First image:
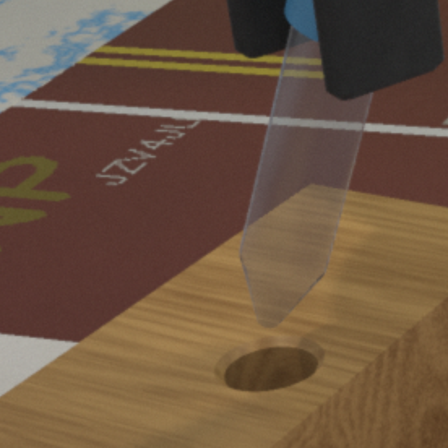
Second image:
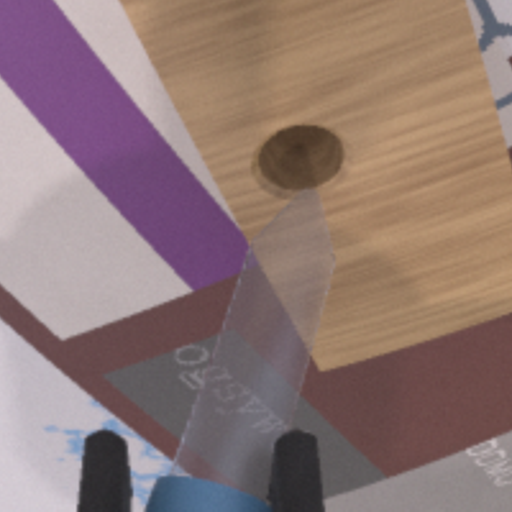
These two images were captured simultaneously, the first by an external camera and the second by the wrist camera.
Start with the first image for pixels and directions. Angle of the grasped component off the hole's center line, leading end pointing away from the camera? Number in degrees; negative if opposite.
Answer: +11
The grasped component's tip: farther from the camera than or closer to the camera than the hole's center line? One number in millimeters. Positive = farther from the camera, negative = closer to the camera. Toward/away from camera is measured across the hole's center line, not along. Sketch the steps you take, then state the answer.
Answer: The first image: leading end at [267, 321], hole at [269, 362]
The second image: leading end at [310, 194], hole at [302, 163]
Let g be the gap along the axis, d the offset away from the first image's camera, and s the offset to the right in the first image
s ≈ 0.7 mm
In the first image it looks 5.4 mm out along the axis: 0.87 g + 0.49 d = 5.4
In the second image it looks 0.5 mm across the axis (right is positive): 0.81 d - 0.59 s = 0.5
Solving: g = 5.6 mm, d = 1.1 mm
Answer: +1.1
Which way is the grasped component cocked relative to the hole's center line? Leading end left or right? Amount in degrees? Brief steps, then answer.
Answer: Leading end at [267, 321]
30 mm back along its center line: [314, 131]
If it were straight, that would be at [232, 112]
The difference has a component of 77.6 px right
At about 8.15 px/mm, that's 77.6 / 8.15 = 9.5 mm
Its rear end leans asin(9.5 / 30) = 18° that way, so its leading end points left
Answer: left, 18 degrees
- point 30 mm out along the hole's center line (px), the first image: [234, 157]
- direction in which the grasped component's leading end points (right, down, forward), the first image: [-0.30, 0.81, 0.51]
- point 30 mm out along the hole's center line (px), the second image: [324, 322]
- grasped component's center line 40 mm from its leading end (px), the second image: [228, 456]
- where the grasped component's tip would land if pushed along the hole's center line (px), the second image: [306, 169]
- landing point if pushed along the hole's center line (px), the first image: [274, 358]
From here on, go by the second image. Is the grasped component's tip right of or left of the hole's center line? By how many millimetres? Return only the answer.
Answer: right, 0.4 mm
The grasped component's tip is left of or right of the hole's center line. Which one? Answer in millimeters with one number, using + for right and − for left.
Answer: +0.4
